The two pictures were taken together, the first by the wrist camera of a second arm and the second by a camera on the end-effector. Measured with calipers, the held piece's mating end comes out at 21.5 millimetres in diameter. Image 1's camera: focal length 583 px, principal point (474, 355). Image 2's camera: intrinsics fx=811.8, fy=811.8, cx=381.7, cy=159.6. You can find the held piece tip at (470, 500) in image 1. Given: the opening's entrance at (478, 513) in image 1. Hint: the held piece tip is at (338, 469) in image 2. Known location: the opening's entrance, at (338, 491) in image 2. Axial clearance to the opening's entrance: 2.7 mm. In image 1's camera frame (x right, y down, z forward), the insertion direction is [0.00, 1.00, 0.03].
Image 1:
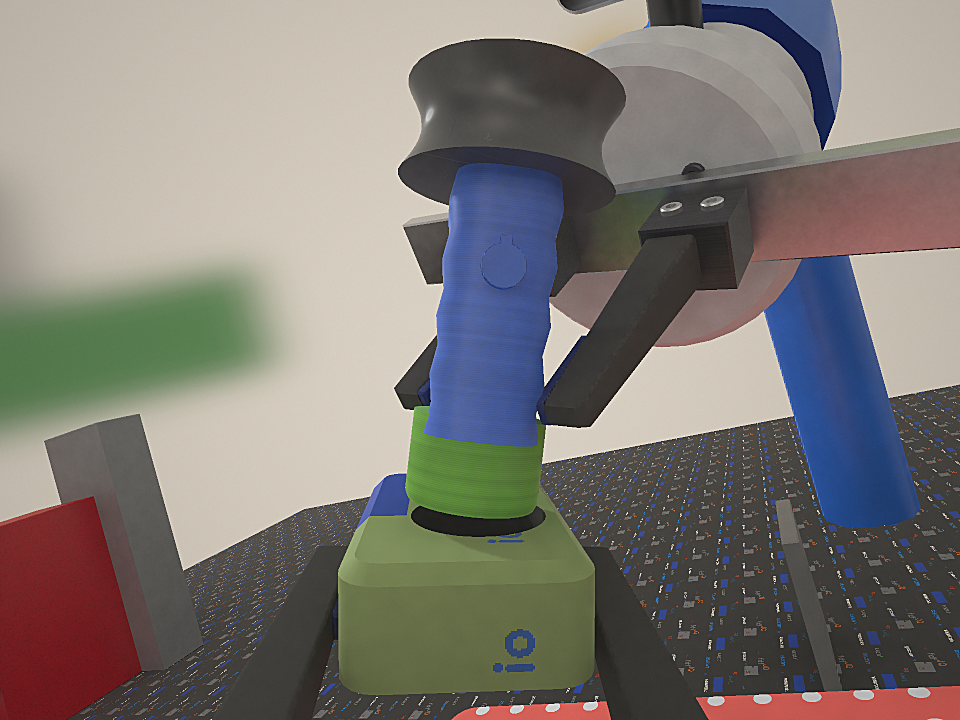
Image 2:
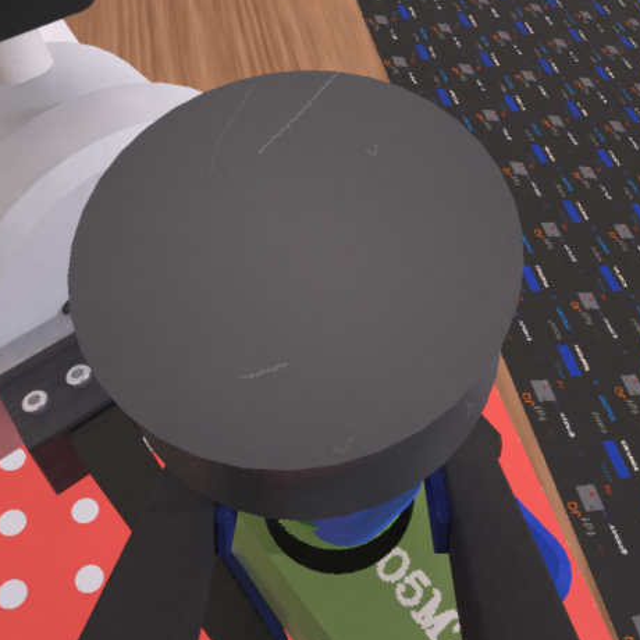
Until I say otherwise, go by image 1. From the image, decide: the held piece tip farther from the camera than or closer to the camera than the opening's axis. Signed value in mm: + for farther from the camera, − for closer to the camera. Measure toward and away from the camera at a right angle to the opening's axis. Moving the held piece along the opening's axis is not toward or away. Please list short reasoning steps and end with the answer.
Image 1: tip at (470, 500), opening at (478, 513)
Image 2: tip at (338, 469), opening at (338, 491)
Let g be the gap along the axis, d the offset away from image 1's camera, and s the offset to the right in image 1
s ≈ -1.3 mm
In image 1 it looks 2.0 mm out along the axis: 0.96 g + 0.3 d = 2.0
In image 2 it looks 2.9 mm out along the axis: 0.34 g - 0.74 d - 0.58 s = 2.9
Solving: g = 2.6 mm, d = -1.7 mm
So: -1.7

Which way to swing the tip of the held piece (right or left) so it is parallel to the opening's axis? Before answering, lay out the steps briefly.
Tip at (470, 500)
50 mm back along its center line: (504, 195)
If it were straight, that would be at (470, 188)
The difference has a component of 34.5 px right
At about 6.21 px/mm, that's 34.5 / 6.21 = 5.6 mm
Its back end leans asin(5.6 / 50) = 6° that way, so its tip points left
So: right

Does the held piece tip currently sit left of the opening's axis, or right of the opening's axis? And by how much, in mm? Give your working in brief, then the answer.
Tip at (470, 500), opening at (478, 513)
Gap along the axis ≈ 2.7 mm
Pushed straight in, it lands at (470, 516)
Its miss has a component of 7.6 px left
Scale that way ≈ 6.12 px/mm
Offset = 7.6 / 6.12 = 1.2 mm
So: 1.2 mm left

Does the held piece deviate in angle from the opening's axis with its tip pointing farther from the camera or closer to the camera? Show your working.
If it were straight, the held piece would be seen about 74° from end-on
It's seen about 77° from end-on
Its back end leans 77 - 74 = 3° farther from the camera, so its tip points closer to the camera
So: closer

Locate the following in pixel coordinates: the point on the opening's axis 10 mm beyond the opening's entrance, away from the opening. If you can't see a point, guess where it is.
(478, 453)

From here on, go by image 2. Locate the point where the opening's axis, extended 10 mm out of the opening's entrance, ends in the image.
(339, 464)

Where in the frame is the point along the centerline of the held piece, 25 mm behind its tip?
(328, 411)

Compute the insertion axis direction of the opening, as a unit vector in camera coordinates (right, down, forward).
[-0.05, 0.67, 0.74]

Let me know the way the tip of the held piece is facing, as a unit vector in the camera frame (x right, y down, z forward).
[0.01, 0.59, 0.81]

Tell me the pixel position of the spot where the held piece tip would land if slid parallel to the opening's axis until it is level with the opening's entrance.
(338, 476)
